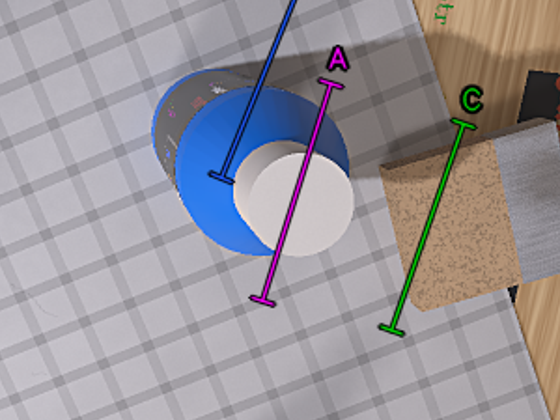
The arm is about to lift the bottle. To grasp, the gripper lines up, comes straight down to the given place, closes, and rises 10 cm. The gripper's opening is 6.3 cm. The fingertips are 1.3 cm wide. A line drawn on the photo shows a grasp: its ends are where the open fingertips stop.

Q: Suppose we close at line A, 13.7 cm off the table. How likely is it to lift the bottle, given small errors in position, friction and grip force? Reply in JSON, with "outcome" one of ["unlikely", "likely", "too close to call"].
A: {"outcome": "likely"}
